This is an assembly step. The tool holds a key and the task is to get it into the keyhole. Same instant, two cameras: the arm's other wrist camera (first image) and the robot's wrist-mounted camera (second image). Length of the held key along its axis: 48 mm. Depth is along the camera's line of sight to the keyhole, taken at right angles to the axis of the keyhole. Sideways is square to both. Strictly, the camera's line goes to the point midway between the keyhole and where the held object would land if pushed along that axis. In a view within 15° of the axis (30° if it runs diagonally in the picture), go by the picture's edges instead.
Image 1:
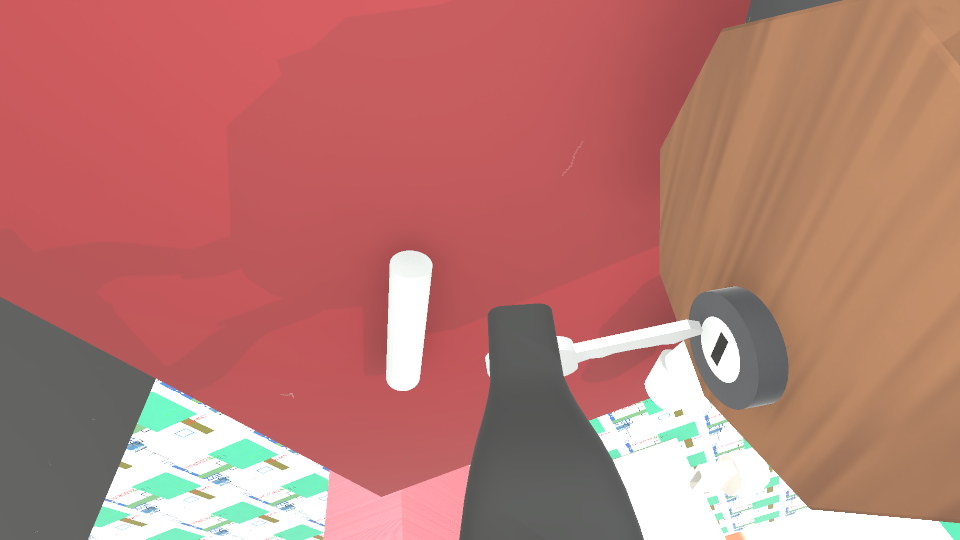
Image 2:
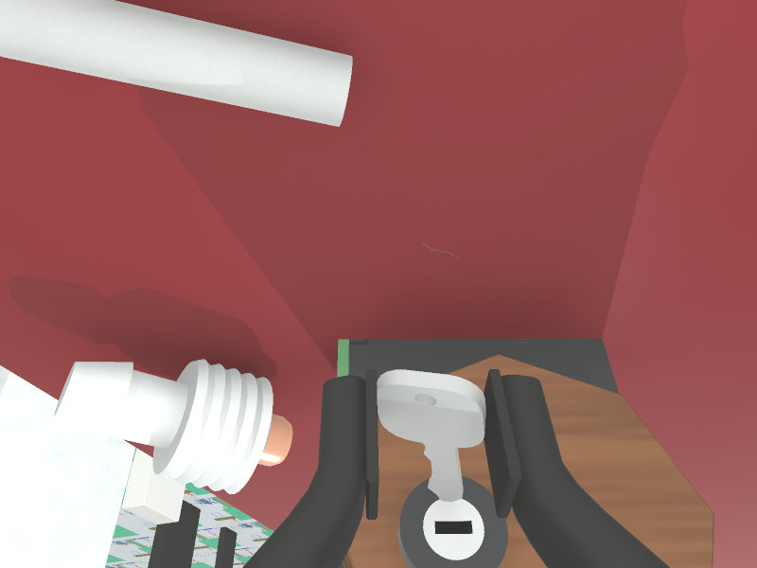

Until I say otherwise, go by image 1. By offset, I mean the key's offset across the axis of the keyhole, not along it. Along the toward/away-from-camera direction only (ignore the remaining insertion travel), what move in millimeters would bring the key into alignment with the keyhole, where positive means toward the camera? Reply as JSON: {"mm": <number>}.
{"mm": 4.6}

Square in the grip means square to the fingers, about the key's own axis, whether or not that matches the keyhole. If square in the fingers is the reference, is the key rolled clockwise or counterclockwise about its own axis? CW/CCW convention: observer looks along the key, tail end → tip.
Clockwise

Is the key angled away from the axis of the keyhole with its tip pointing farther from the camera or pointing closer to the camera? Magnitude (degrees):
11° closer

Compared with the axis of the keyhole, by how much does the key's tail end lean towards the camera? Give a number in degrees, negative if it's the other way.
-11

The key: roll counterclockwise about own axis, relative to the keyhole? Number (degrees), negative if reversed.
-15

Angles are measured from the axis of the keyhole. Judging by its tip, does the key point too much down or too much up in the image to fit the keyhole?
up

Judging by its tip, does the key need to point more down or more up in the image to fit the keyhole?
down
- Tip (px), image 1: (700, 327)
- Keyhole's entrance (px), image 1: (719, 349)
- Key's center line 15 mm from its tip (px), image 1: (631, 342)
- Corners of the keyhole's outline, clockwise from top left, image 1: (721, 331), (728, 342), (717, 366), (710, 356)
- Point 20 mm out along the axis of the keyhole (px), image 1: (626, 365)
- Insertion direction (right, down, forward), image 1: [0.99, -0.16, 0.05]
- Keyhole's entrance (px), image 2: (453, 527)
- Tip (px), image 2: (446, 496)
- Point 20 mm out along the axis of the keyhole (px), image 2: (465, 496)
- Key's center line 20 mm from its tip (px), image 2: (439, 455)
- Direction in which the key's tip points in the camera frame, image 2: [0.16, 0.69, 0.71]
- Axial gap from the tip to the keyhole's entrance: 0.4 mm
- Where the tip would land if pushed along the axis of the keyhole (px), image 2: (446, 497)
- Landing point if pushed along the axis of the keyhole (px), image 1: (701, 327)

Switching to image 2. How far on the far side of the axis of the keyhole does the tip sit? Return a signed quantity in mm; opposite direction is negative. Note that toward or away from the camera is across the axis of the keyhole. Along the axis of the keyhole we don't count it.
5.8

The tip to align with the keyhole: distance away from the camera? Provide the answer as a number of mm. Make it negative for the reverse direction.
-5.8
